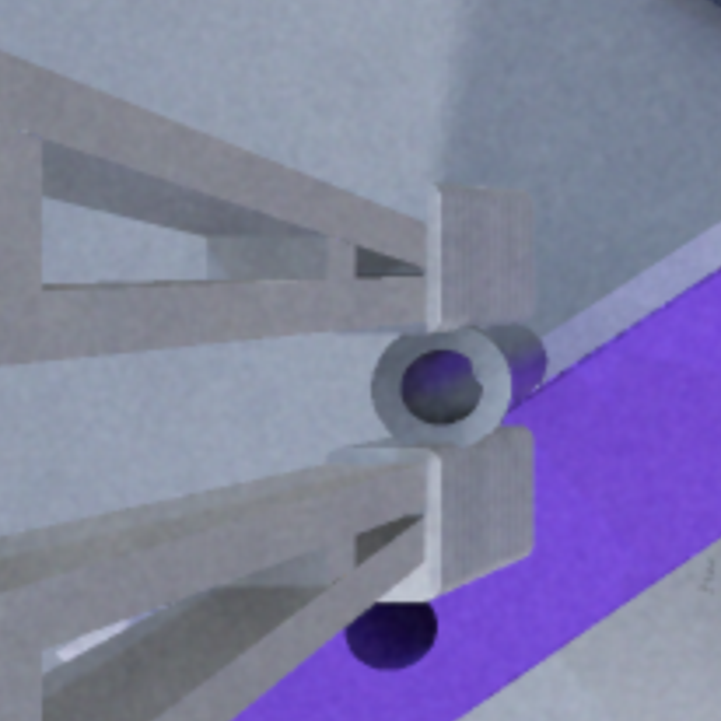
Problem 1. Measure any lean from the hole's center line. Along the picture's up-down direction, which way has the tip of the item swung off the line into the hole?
Downward

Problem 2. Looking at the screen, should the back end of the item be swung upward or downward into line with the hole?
downward

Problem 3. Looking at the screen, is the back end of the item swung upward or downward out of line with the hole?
upward

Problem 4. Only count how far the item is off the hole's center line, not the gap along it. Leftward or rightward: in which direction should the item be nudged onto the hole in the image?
Leftward

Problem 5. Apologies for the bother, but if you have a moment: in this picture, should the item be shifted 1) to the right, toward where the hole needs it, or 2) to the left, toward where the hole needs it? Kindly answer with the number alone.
2

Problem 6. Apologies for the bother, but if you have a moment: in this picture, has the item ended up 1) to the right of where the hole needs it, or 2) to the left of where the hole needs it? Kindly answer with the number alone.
1

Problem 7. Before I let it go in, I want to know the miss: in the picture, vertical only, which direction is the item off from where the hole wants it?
Up
